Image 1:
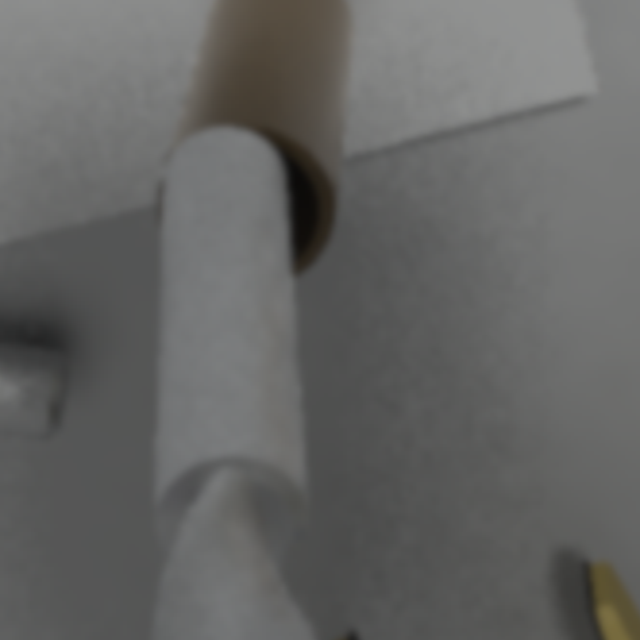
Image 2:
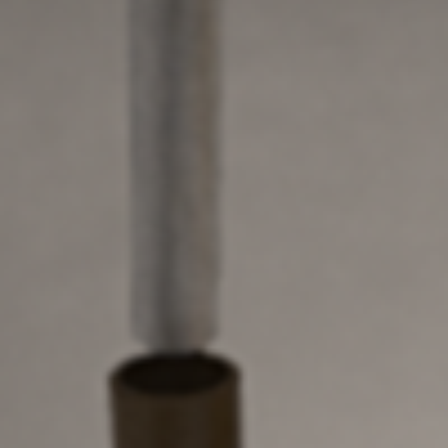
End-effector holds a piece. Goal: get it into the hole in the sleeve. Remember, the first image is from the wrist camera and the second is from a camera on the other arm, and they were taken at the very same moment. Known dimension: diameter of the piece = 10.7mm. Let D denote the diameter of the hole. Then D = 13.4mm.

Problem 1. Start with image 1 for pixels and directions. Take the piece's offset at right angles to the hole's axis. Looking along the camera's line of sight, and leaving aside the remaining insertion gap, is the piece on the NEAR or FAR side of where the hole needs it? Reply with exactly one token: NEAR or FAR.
NEAR
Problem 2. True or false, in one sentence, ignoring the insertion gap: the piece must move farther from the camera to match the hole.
True, it must move farther from the camera.
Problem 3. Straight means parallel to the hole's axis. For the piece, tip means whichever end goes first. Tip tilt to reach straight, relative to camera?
5° away from the camera.
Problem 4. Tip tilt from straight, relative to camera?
5° toward the camera.
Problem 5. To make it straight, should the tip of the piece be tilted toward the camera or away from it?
The tip should be tilted 5° away from the camera.
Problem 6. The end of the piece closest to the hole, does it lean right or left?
It leans left.
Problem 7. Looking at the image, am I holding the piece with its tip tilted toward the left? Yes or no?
Yes
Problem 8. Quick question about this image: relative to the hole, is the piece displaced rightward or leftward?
It's displaced leftward.
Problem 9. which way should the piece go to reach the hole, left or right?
right
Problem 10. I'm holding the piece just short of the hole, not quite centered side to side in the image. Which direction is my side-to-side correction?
Rightward.
